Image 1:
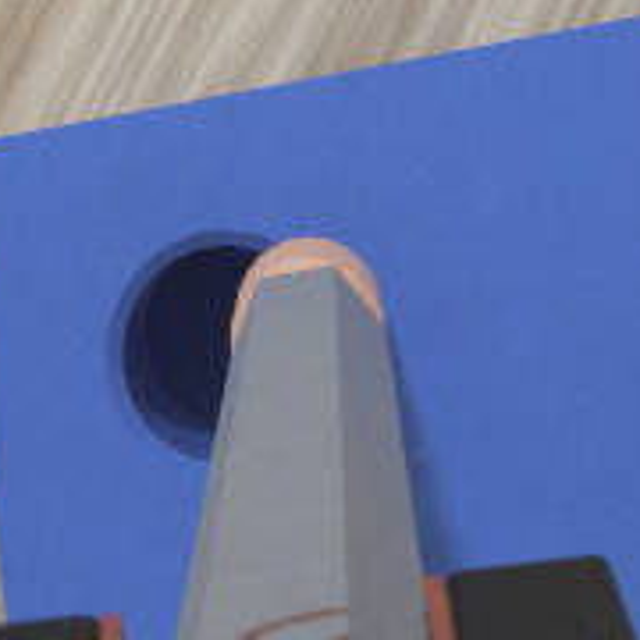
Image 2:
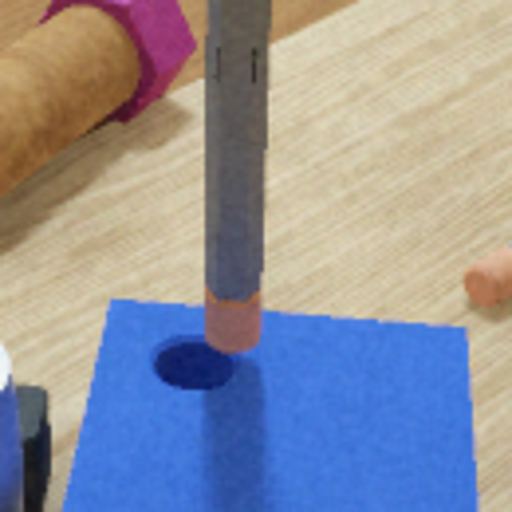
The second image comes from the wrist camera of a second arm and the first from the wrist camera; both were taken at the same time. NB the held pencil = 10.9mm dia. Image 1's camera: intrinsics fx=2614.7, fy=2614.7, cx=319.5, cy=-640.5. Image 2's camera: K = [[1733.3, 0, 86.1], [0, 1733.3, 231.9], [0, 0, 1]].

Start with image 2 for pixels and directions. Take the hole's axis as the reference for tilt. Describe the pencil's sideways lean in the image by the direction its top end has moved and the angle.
Left, 1.6°

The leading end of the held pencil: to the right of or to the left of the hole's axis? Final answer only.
Right

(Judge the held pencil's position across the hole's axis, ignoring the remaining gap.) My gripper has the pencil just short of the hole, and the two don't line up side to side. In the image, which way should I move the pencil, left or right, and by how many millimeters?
Left, 7 mm

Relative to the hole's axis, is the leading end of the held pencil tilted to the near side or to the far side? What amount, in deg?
5.1 deg to the far side

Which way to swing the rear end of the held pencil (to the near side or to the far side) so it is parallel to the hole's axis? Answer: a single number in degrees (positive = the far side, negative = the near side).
5.1

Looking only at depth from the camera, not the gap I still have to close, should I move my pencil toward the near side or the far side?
Toward the near side.
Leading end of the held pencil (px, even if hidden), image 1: (309, 311)
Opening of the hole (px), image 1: (224, 354)
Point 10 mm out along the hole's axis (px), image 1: (220, 364)
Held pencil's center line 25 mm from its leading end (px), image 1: (307, 371)
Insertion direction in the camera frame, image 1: [-0.01, 0.29, 0.96]
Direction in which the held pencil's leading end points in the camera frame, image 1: [0.00, 0.20, 0.98]
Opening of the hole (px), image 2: (194, 361)
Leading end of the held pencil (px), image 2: (232, 338)
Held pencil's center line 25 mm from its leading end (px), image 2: (234, 236)
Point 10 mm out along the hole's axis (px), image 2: (196, 319)
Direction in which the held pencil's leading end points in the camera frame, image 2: [0.04, 0.79, 0.62]
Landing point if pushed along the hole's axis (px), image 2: (231, 358)
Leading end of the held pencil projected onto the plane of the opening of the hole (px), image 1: (309, 308)
